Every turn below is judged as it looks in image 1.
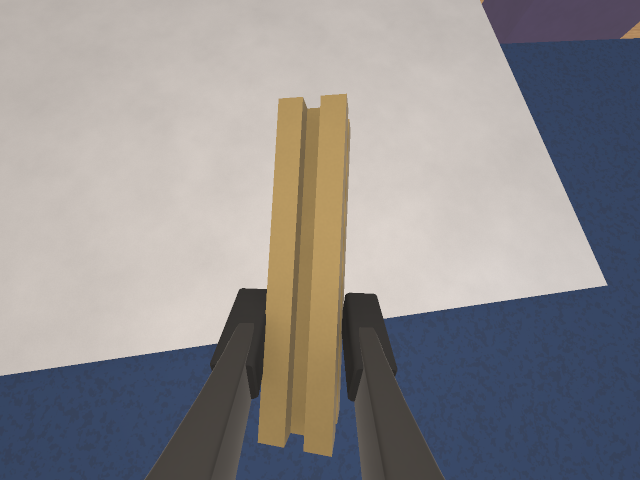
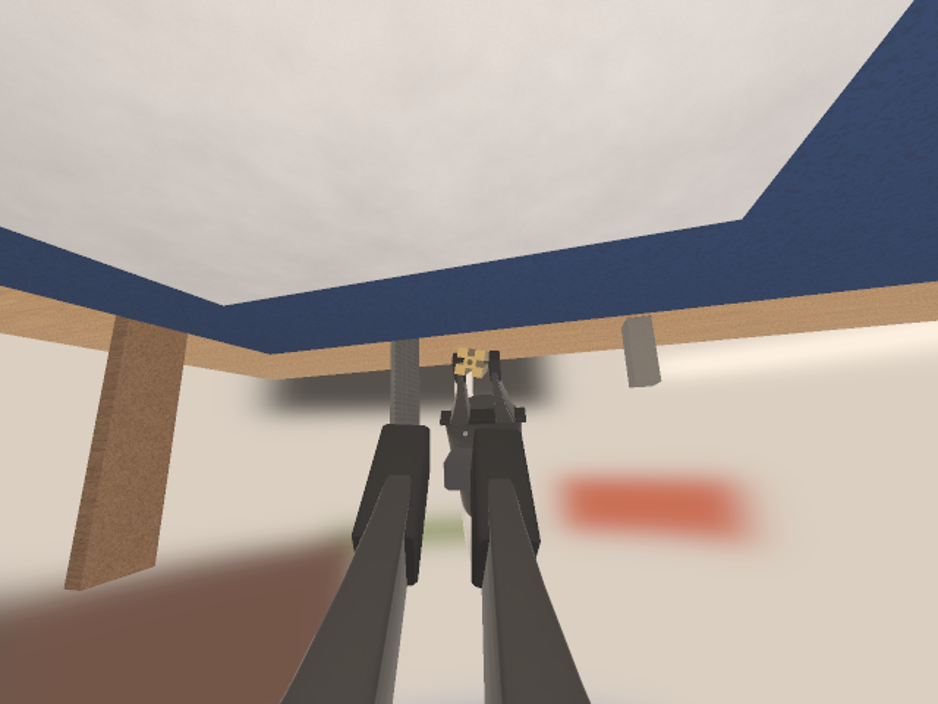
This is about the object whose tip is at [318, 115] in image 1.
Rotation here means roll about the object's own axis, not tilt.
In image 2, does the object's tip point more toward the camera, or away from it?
Toward
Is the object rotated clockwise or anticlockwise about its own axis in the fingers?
Anticlockwise
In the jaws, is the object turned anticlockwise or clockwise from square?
Anticlockwise
